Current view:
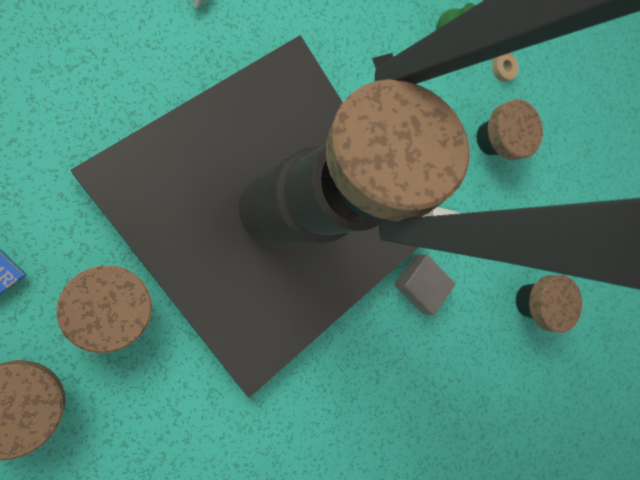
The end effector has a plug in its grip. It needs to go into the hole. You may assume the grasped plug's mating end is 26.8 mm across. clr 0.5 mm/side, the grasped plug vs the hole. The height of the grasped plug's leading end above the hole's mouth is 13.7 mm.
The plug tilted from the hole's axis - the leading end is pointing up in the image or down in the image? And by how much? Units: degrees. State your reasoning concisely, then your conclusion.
Leading end at [371, 183]
20 mm back along its center line: [392, 155]
If it were straight, that would be at [407, 172]
The difference has a component of 20.8 px up in the image
At about 3.63 px/mm, that's 20.8 / 3.63 = 5.7 mm
Its rear end leans asin(5.7 / 20) = 17° that way, so its leading end points down in the image
Answer: down, 17°
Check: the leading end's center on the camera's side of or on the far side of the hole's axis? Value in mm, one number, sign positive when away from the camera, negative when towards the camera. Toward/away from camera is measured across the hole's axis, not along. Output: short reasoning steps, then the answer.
Leading end at [371, 183], hole at [357, 182]
Gap along the axis ≈ 13.7 mm
Pushed straight in, it lands at [352, 189]
Its miss has a component of 7.5 px towards the camera
Scale that way ≈ 2.57 px/mm
Offset = 7.5 / 2.57 = 2.9 mm
Answer: -2.9
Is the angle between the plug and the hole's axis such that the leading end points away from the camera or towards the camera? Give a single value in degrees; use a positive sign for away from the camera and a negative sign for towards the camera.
+7
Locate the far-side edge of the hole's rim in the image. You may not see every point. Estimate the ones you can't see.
[390, 172]
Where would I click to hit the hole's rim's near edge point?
[323, 193]
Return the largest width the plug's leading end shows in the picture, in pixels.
72 px
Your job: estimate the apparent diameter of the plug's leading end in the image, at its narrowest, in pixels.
64 px
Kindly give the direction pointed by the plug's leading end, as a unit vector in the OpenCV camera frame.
[-0.18, 0.28, 0.94]
